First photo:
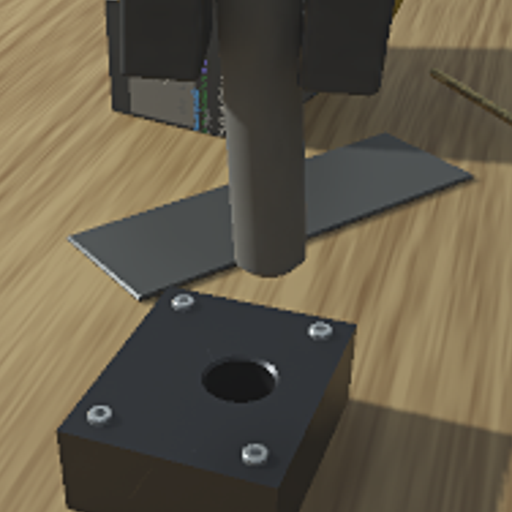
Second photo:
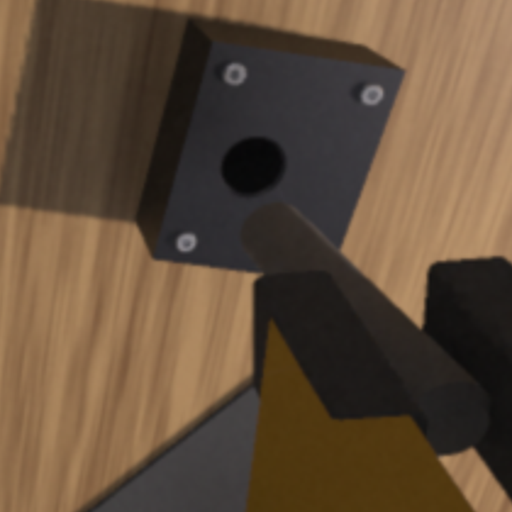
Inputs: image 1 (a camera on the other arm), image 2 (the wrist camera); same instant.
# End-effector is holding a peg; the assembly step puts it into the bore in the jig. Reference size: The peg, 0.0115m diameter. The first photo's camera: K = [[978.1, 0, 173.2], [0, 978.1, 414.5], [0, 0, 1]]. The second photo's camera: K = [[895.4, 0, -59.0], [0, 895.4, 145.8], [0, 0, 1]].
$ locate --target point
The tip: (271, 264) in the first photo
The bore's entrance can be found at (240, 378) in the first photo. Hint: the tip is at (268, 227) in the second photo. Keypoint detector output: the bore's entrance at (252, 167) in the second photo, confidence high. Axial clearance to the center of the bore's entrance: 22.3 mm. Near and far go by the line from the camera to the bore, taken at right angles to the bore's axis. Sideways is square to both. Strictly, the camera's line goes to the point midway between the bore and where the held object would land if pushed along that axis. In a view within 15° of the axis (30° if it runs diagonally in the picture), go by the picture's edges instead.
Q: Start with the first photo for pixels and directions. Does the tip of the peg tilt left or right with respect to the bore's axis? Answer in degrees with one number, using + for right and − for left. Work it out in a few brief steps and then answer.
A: Tip at (271, 264)
30 mm back along its center line: (262, 80)
If it were straight, that would be at (278, 80)
The difference has a component of 16.4 px left
At about 7.06 px/mm, that's 16.4 / 7.06 = 2.3 mm
Its tail end leans asin(2.3 / 30) = 4° that way, so its tip points right
Answer: 4

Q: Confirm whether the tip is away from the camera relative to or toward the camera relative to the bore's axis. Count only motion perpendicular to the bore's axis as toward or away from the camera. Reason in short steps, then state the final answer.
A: The first photo: tip at (271, 264), bore at (240, 378)
The second photo: tip at (268, 227), bore at (252, 167)
Let g be the gap along the axis, d the offset away from the first photo's camera, and s the offset to the right in the first photo
s ≈ 4.6 mm
In the first photo it looks 18.5 mm out along the axis: 0.8 g + 0.61 d - 0.01 s = 18.5
In the second photo it looks -4.6 mm across the axis (right is positive): -0.53 d - 0.85 s = -4.6
Solving: g = 22.2 mm, d = 1.3 mm
Answer: away
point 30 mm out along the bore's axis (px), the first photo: (243, 225)
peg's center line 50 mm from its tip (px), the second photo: (434, 405)
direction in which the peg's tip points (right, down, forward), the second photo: [-0.09, -0.37, 0.93]
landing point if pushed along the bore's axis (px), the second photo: (229, 176)
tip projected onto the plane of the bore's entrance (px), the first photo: (266, 374)

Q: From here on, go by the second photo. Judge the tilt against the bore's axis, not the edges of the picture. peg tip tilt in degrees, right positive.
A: -4

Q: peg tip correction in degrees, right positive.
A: 4
